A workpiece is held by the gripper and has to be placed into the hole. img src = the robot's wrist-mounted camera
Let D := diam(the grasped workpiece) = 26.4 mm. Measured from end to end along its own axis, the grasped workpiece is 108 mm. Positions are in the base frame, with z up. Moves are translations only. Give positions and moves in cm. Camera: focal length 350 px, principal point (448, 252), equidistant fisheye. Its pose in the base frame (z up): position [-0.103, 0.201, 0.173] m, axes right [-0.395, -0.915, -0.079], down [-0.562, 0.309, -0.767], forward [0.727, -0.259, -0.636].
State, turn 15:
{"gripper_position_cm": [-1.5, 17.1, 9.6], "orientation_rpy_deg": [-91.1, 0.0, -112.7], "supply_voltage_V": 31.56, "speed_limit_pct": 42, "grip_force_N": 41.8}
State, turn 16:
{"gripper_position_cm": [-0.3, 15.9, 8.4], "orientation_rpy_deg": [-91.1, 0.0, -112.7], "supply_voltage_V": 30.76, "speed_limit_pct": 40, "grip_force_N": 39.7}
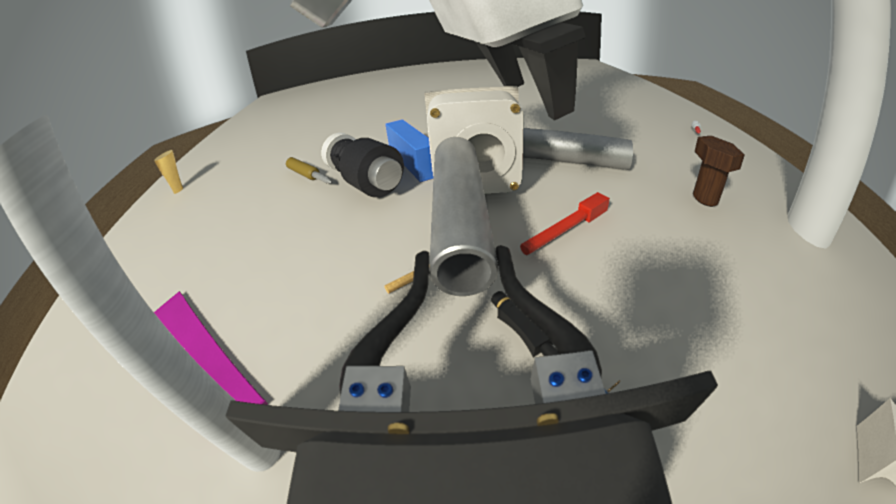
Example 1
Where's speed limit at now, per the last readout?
40%
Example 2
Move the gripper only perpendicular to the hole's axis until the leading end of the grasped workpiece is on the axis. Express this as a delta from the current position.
[-0.7, -1.7, -0.2]
